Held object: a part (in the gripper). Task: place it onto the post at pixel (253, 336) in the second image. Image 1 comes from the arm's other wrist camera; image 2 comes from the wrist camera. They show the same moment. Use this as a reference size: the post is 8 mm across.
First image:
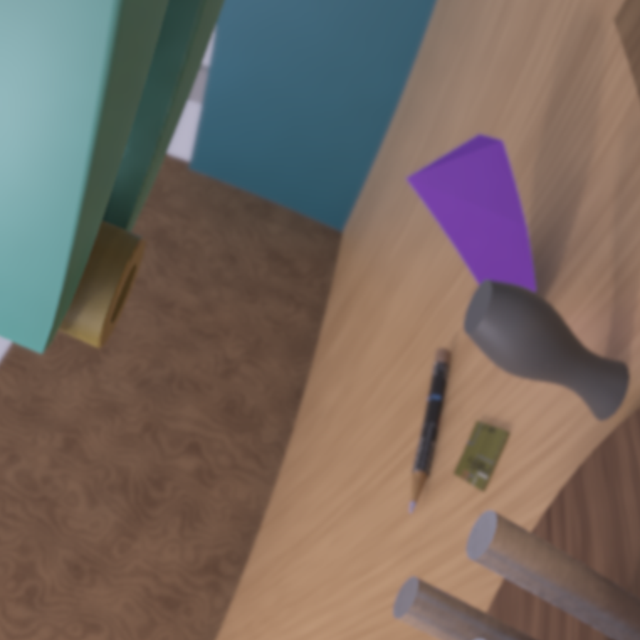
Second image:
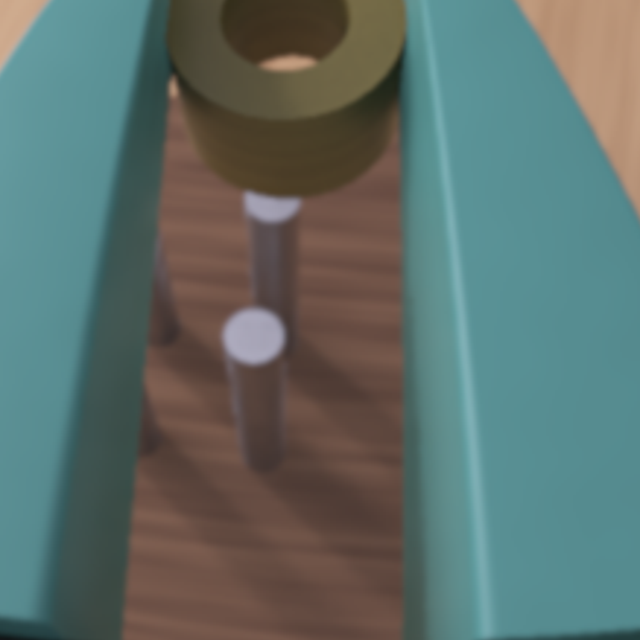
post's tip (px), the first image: (481, 534)
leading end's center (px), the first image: (123, 293)
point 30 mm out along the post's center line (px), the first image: (321, 451)
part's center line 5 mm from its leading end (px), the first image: (92, 280)
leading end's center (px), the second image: (291, 105)
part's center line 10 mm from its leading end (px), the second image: (286, 33)
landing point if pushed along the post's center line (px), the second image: (291, 387)
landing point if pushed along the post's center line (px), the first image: (507, 480)
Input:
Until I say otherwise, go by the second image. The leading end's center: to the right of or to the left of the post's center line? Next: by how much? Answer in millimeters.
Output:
5 mm right
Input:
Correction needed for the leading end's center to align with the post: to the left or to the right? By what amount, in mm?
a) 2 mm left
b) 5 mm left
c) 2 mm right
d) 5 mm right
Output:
b
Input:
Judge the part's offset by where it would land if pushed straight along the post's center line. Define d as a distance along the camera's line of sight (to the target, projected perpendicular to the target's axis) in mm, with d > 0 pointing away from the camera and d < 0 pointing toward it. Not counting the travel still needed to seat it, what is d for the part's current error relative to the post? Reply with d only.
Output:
-8
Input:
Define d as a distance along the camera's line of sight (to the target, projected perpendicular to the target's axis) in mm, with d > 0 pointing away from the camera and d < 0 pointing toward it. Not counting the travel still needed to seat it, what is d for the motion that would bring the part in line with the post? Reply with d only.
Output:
8
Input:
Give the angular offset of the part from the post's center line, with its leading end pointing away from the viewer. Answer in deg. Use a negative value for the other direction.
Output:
3
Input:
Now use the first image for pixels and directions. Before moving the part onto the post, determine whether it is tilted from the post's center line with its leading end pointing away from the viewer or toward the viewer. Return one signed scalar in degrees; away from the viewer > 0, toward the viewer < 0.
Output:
3
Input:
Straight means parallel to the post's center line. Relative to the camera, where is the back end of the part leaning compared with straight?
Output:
Toward the camera
